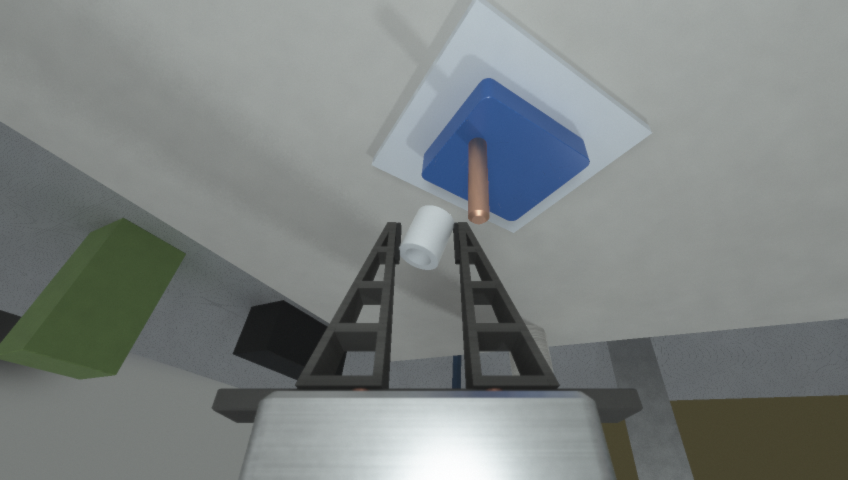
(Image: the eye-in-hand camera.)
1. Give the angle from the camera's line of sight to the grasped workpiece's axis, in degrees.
53°
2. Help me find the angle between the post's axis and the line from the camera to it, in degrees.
50°
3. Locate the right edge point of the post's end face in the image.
[485, 220]
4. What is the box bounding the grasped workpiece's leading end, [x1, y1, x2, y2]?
[417, 204, 454, 232]
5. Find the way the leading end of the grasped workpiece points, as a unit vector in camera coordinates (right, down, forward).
[0.35, -0.75, 0.55]
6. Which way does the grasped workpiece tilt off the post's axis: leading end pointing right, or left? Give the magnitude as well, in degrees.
Right, 16°
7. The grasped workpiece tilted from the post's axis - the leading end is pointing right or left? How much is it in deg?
Right, 16°
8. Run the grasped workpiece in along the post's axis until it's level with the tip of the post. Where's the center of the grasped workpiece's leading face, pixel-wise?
[437, 197]
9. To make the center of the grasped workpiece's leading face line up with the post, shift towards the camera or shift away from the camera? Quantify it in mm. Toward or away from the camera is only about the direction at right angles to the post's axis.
Away, 15.1 mm
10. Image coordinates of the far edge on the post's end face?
[478, 224]
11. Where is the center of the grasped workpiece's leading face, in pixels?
[436, 218]
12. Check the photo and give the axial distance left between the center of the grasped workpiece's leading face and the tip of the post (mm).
12.7 mm
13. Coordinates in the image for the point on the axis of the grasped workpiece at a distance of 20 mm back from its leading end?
[419, 254]
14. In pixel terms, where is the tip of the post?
[478, 220]
